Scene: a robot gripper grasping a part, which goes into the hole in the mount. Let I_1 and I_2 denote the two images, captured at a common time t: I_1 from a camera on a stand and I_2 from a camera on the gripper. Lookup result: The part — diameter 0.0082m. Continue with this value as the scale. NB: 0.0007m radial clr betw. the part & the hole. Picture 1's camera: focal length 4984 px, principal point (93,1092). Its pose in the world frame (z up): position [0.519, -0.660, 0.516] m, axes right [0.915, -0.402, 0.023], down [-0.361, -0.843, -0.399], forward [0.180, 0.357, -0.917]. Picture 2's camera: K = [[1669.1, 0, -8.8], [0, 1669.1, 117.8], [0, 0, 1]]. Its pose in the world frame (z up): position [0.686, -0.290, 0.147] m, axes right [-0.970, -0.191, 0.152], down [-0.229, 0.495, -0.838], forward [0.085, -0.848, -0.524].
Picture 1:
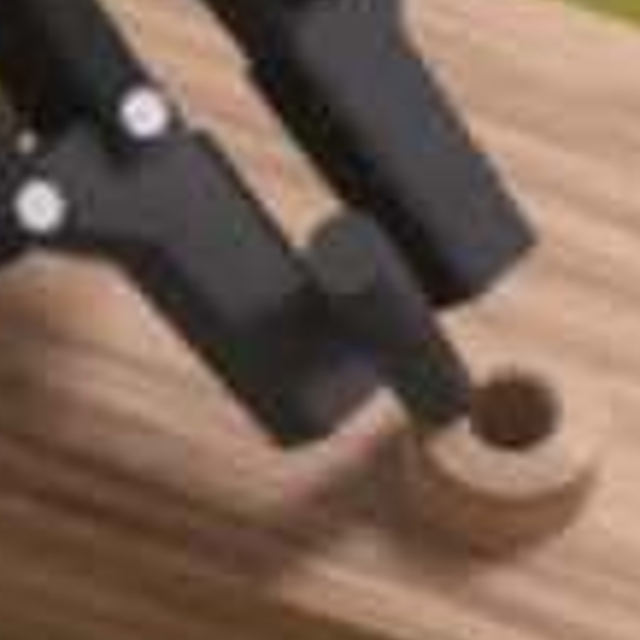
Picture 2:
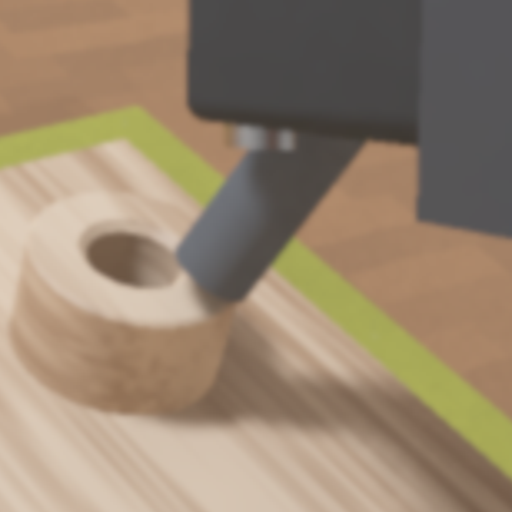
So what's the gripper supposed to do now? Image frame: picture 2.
Swing the part's rear end 20 degrees left and 10 degrees closer to the camera, pivoting on its tip. Shift the part 7.4 mm left and 3.5 mm farther from the camera. Then push it straight in.
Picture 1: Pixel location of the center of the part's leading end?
(437,392)
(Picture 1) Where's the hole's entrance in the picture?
(511,410)
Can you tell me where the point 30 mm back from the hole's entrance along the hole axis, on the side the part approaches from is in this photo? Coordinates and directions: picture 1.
(540,256)
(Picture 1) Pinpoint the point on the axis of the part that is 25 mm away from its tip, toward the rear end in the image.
(395,328)
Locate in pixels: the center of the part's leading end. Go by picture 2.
(211,272)
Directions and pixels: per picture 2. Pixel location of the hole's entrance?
(135,253)
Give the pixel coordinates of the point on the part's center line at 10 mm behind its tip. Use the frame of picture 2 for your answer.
(271,193)
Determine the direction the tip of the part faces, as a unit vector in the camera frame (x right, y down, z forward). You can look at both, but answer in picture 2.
[-0.50, 0.77, 0.40]
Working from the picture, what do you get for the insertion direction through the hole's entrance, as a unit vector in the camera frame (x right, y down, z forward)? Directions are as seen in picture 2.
[-0.15, 0.84, 0.52]
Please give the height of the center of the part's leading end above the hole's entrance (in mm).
2.5
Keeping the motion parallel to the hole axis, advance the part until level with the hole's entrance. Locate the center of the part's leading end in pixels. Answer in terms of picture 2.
(205,293)
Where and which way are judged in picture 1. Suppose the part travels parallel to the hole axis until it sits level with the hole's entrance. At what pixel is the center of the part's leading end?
(435,404)
